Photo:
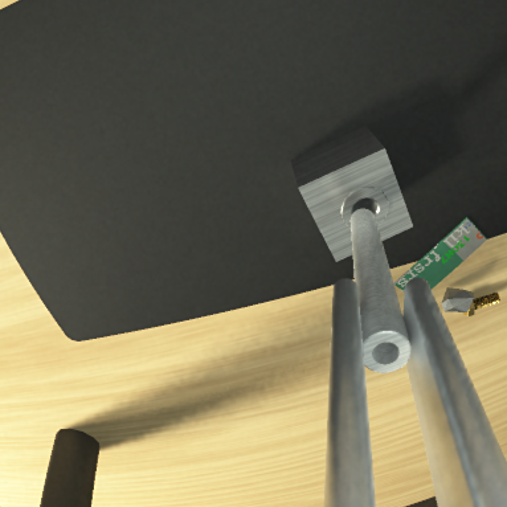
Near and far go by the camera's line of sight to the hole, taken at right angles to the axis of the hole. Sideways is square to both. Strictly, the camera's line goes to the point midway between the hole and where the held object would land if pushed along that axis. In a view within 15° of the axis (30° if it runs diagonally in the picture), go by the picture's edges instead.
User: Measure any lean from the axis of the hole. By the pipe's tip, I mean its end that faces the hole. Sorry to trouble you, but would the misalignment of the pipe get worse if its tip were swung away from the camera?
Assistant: Yes
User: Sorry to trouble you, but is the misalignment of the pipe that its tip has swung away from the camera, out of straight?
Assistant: Yes
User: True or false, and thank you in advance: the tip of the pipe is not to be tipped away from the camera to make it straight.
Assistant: True
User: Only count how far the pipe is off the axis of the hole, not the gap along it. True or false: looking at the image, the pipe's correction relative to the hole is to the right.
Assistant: True
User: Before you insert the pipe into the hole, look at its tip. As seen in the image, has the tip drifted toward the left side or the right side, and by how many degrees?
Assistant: The right side, 4 degrees
